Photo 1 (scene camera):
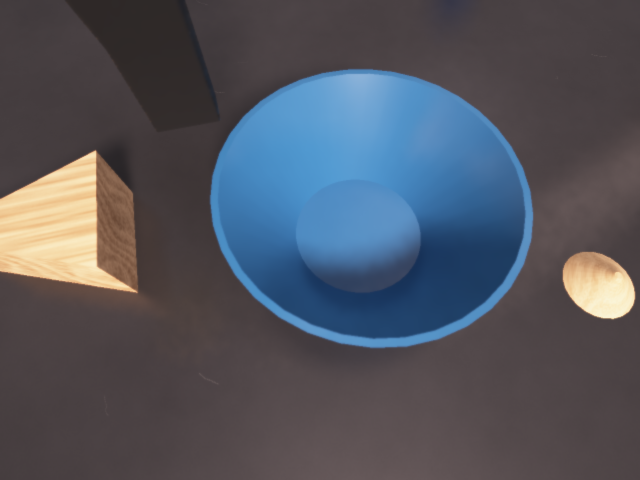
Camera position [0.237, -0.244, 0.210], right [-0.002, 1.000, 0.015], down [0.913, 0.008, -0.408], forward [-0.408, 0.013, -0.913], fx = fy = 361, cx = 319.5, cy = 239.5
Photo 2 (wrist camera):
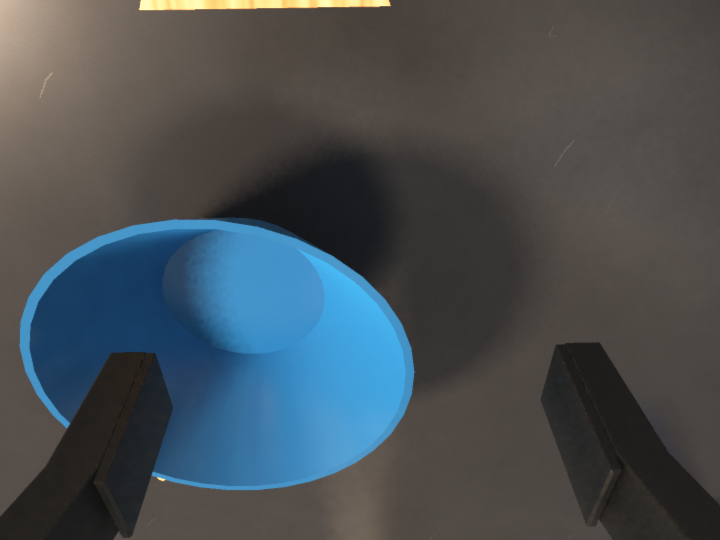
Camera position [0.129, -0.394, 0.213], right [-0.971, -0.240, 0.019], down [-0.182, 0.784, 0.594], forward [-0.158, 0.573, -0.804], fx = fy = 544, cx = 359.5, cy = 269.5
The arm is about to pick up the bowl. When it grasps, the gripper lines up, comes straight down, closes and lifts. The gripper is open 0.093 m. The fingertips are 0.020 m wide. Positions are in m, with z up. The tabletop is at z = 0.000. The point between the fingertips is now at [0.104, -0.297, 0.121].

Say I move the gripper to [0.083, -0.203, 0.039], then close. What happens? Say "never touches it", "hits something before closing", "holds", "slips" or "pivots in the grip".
pivots in the grip

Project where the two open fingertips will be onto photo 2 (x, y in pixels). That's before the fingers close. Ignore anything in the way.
[250, 389] and [447, 385]

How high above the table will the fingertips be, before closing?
0.039 m

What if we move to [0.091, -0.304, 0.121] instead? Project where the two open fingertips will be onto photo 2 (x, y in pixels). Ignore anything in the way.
[223, 370] and [609, 362]

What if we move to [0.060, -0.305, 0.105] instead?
[347, 342] and [686, 334]
